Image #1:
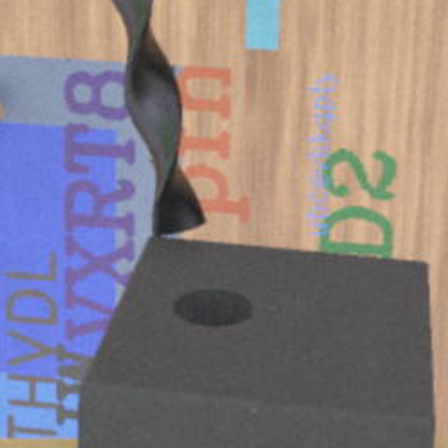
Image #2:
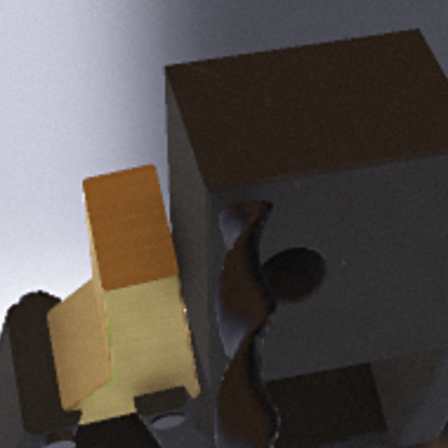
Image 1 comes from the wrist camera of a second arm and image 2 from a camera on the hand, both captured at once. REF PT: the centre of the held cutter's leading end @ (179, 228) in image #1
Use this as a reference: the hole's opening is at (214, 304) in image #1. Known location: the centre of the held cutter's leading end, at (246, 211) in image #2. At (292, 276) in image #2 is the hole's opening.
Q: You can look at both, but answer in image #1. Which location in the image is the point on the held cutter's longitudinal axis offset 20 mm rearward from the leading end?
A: (143, 51)

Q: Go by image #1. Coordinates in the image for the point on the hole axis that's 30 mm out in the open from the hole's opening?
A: (226, 10)

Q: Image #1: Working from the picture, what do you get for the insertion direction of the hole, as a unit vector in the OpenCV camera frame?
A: [-0.05, 0.98, 0.21]

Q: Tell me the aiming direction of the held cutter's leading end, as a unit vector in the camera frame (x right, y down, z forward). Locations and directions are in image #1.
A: [0.18, 0.97, 0.17]

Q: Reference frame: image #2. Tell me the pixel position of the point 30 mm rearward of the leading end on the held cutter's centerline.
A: (247, 434)

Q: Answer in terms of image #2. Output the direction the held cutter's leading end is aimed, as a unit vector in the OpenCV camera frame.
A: [-0.01, -0.55, 0.83]

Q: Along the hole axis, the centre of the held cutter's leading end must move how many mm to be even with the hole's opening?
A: 1.9 mm

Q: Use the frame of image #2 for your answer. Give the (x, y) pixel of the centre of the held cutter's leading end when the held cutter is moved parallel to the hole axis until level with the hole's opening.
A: (241, 199)

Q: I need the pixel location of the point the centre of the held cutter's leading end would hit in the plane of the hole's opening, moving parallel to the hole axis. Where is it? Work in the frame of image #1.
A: (179, 244)

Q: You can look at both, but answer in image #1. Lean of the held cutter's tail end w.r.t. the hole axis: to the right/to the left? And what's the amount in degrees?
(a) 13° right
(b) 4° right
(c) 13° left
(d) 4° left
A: c

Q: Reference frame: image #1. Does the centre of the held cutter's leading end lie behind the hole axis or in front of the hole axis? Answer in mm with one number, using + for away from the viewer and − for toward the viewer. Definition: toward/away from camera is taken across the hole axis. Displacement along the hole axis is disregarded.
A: 13.0

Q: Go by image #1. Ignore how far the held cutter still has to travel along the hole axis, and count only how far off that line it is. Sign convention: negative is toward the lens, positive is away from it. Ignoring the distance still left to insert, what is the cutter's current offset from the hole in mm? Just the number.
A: 13.0

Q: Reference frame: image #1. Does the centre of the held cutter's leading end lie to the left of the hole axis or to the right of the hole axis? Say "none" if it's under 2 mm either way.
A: Left

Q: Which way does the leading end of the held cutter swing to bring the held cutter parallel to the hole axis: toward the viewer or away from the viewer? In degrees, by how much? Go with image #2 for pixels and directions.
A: Toward, 4°

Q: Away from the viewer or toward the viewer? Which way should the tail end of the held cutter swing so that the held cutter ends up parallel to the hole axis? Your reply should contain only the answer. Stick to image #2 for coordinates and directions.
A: Away

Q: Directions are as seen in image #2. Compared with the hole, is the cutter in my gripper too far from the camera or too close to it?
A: It's too close to the camera.

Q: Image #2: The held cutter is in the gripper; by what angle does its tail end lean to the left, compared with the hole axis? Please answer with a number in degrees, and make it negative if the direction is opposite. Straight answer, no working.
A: 13

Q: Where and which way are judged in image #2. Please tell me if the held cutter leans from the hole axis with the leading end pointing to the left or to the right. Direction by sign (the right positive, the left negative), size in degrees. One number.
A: 13
